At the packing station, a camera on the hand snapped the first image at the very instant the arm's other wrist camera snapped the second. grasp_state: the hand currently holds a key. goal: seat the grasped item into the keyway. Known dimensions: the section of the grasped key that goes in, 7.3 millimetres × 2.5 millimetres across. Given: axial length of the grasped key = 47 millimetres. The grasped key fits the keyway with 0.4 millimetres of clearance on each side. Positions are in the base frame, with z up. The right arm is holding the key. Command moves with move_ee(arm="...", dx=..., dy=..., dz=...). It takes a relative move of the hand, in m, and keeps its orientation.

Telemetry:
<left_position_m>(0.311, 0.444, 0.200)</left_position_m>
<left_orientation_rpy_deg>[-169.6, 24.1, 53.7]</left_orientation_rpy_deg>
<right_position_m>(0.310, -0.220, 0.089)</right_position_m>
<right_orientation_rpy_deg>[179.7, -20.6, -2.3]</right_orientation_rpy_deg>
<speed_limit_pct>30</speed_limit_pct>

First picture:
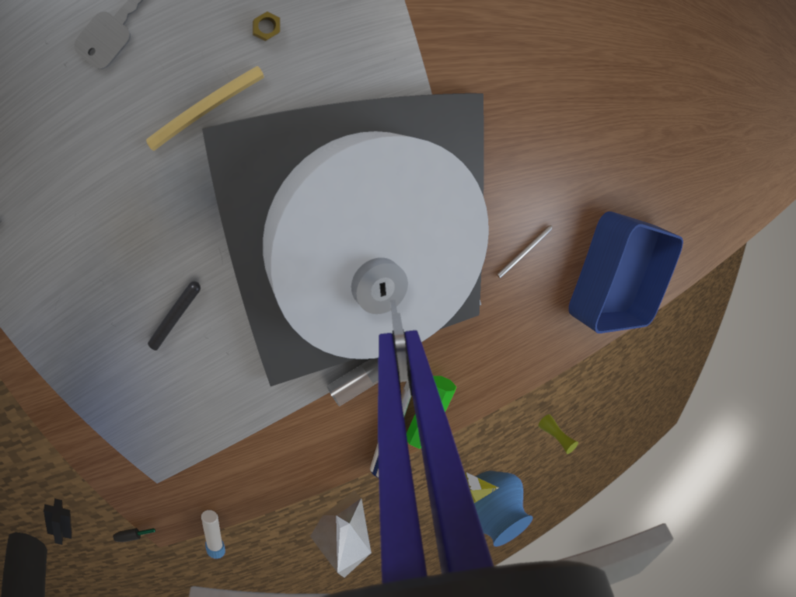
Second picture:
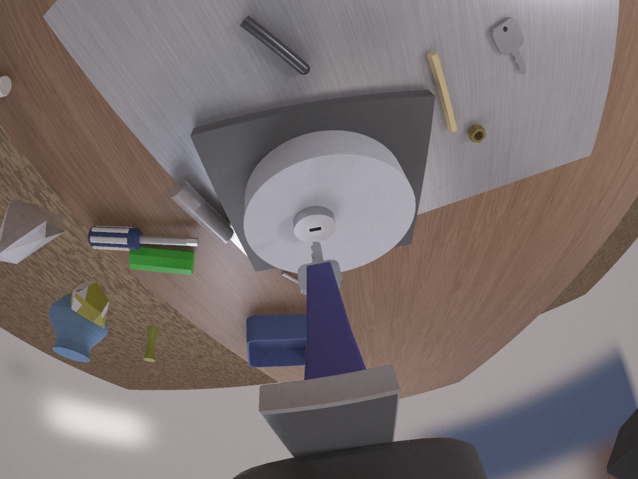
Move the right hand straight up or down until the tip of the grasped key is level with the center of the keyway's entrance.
move_ee(arm="right", dx=0.000, dy=0.000, dz=-0.012)
